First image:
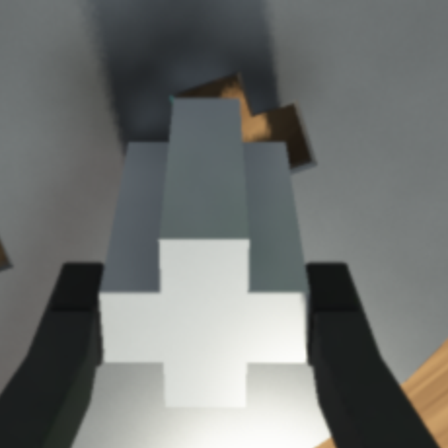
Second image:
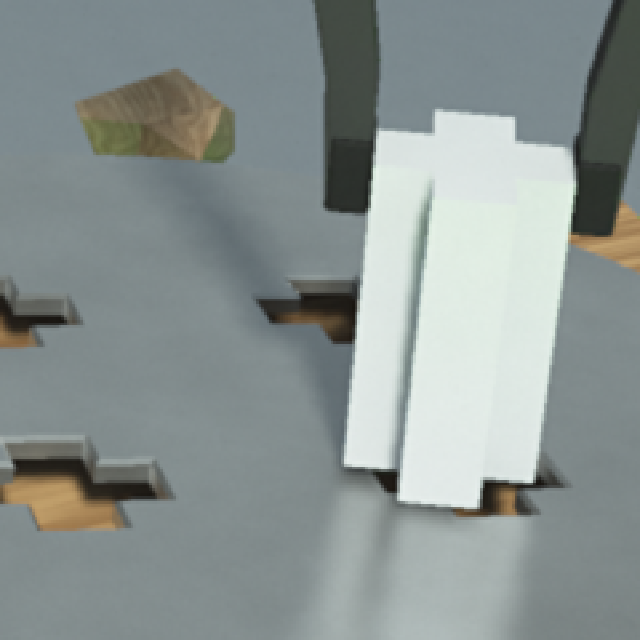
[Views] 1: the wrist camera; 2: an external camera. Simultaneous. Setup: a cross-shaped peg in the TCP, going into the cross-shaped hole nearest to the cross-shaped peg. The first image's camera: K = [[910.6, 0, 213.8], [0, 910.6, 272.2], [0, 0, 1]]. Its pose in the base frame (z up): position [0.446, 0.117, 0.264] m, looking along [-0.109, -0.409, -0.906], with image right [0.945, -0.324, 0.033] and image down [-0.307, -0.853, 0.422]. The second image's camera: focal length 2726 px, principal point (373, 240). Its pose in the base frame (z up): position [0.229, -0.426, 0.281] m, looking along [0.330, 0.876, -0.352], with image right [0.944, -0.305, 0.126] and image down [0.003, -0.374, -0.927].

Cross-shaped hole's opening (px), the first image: (230, 158)
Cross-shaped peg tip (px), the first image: (207, 171)
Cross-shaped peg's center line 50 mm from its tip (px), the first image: (205, 276)
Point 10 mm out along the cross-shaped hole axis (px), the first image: (232, 171)
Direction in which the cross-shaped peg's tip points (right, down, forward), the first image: [0.00, -0.53, 0.85]
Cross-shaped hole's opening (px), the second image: (465, 470)
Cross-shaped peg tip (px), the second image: (439, 453)
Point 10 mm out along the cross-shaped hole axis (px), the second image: (472, 426)
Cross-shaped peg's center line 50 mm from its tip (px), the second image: (464, 239)
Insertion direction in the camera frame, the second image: [-0.13, 0.93, 0.35]
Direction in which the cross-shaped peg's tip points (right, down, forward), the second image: [-0.09, 0.88, 0.46]
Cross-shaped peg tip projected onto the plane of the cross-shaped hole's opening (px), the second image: (436, 470)
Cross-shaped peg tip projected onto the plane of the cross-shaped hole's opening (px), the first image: (206, 166)
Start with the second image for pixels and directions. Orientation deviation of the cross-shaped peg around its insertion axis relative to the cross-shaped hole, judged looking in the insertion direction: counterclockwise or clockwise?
clockwise
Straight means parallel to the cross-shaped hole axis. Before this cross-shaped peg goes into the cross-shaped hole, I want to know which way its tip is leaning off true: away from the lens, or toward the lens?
Away from the lens
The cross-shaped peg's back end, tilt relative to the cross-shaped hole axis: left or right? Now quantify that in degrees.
Left, 1 deg
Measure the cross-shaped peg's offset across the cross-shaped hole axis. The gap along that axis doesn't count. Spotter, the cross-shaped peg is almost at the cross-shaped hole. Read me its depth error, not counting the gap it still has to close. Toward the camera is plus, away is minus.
+2.3 mm
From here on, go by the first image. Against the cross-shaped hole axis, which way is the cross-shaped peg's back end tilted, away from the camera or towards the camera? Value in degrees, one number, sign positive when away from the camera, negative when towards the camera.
7
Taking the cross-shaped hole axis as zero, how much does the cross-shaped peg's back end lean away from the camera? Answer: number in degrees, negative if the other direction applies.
7
